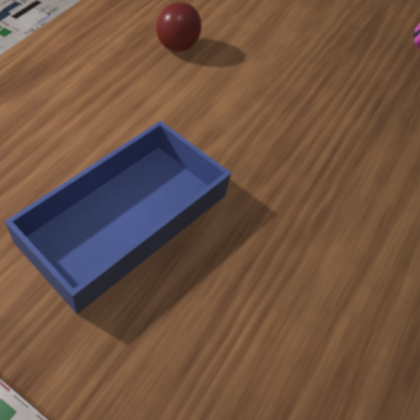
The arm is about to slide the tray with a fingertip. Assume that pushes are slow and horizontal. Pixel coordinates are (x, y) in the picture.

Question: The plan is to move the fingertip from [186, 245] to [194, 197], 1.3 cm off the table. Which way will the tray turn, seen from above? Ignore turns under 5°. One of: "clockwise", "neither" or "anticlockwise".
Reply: anticlockwise
